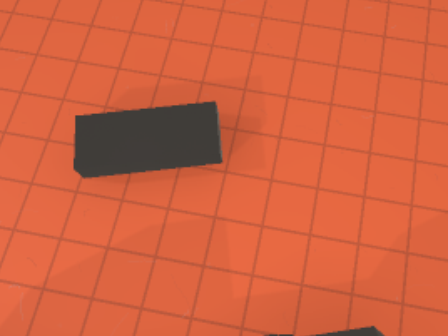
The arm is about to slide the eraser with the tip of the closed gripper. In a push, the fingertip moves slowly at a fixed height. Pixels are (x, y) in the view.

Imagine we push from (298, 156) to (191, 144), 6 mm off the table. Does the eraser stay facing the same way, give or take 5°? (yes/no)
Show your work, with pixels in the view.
In the view, it goes mostly left.
The center of mass is at (150, 139).
The push's line passes through the center of mass.
Pushing left, through the center of mass, slides it with almost no turn.
Answer: yes
